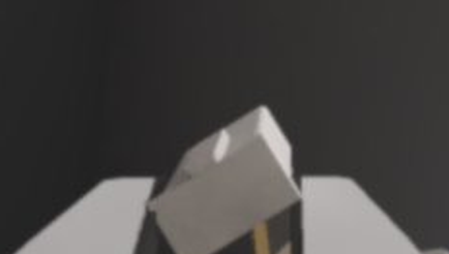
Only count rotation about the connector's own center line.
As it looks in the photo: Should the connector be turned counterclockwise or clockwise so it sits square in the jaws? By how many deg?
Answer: Clockwise, 31 degrees
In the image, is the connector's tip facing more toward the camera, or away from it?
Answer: Away
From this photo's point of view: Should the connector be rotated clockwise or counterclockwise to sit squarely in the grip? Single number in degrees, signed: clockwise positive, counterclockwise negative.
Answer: 31
